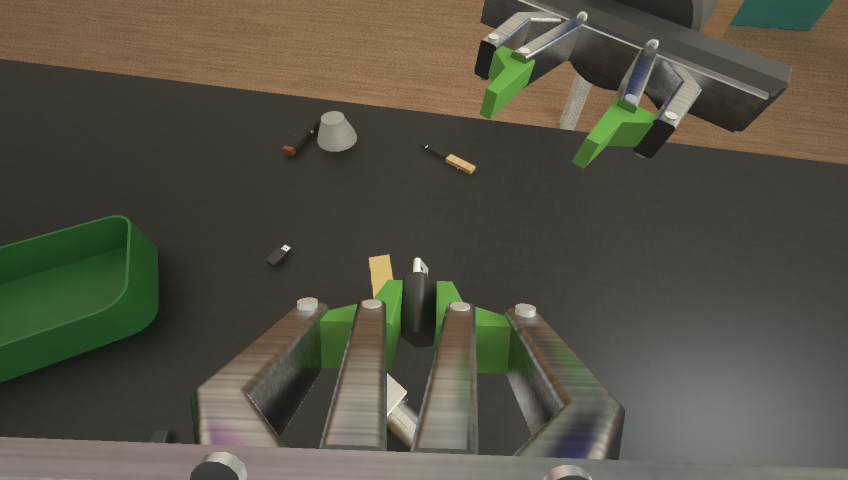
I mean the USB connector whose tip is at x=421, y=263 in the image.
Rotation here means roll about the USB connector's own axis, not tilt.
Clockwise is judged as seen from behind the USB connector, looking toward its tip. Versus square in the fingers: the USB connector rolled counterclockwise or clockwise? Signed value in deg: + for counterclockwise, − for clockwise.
24
